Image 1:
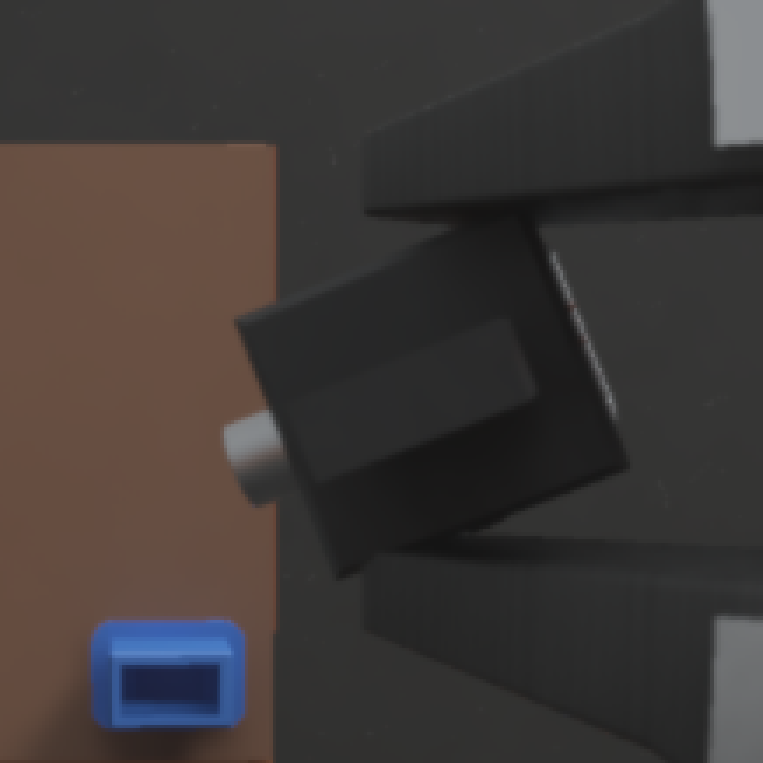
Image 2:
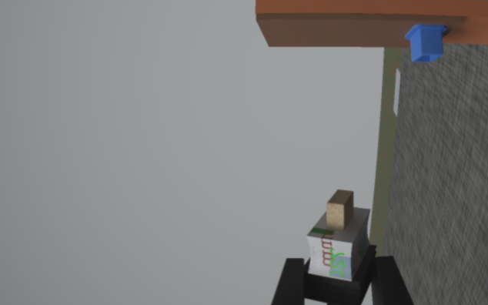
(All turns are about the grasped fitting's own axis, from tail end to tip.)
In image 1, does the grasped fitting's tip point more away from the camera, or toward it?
away
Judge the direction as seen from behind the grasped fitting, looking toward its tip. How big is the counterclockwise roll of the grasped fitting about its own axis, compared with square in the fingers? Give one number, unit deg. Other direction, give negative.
21
